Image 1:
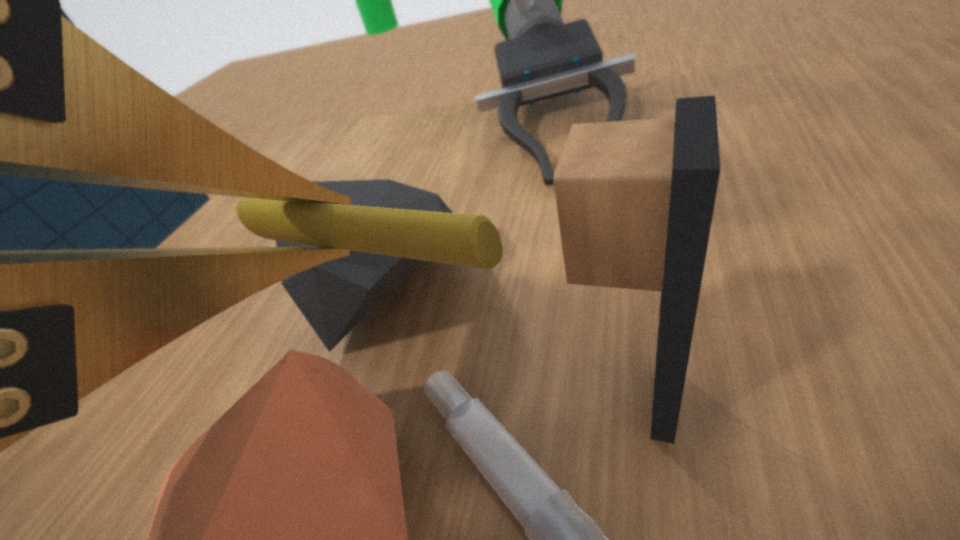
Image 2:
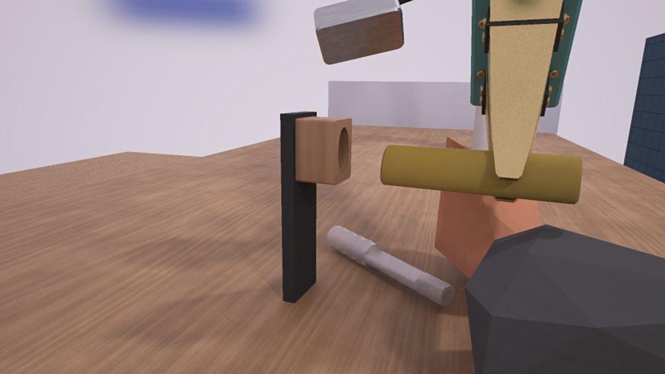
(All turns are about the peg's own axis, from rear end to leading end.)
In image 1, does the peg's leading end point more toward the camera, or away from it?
toward
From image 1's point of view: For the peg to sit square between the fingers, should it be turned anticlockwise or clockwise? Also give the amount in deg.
anticlockwise, 25°
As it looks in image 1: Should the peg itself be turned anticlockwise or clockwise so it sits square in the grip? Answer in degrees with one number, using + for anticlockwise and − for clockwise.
25
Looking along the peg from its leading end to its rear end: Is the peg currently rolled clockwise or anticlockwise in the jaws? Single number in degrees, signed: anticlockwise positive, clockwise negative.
-25
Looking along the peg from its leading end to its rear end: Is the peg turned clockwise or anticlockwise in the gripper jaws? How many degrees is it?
clockwise, 25°
